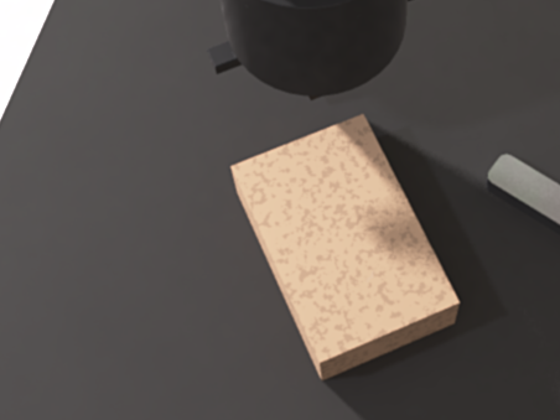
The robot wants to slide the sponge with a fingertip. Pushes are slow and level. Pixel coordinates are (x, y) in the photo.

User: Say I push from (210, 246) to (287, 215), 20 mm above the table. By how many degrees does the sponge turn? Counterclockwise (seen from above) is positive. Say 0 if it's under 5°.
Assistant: -14
